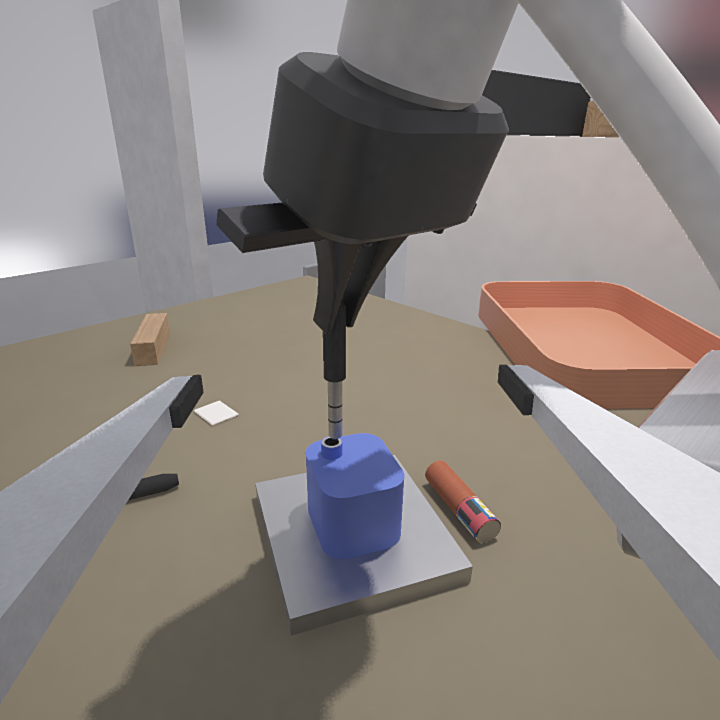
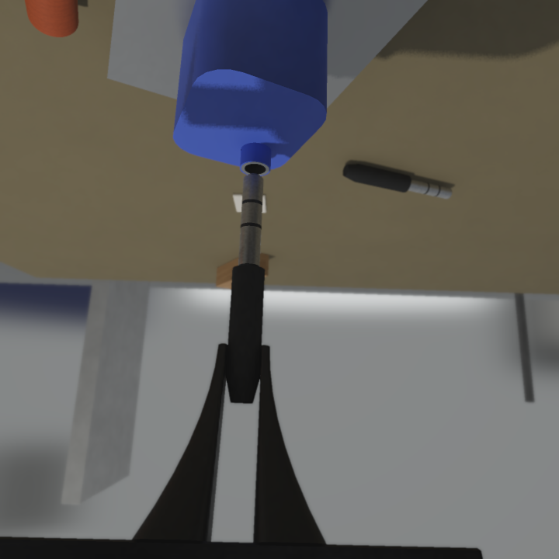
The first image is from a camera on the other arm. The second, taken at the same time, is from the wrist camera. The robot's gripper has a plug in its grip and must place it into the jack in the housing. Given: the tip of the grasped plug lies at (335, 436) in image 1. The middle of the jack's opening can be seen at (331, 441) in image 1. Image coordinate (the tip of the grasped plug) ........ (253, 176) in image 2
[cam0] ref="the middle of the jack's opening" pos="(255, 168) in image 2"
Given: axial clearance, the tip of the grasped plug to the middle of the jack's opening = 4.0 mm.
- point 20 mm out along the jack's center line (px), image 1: (331, 403)
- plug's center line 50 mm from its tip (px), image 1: (334, 333)
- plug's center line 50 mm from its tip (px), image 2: (245, 337)
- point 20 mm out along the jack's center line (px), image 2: (252, 227)
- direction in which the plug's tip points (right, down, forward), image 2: [0.03, -0.97, 0.24]
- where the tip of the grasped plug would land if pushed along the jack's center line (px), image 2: (254, 165)
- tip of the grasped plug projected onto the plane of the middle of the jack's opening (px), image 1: (335, 444)

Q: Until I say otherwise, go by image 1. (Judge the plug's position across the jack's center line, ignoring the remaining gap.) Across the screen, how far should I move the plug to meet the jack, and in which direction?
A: 1.8 mm to the left

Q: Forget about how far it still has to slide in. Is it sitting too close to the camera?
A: Yes

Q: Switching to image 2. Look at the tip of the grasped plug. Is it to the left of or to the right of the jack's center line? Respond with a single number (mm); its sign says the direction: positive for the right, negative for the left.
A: -0.4
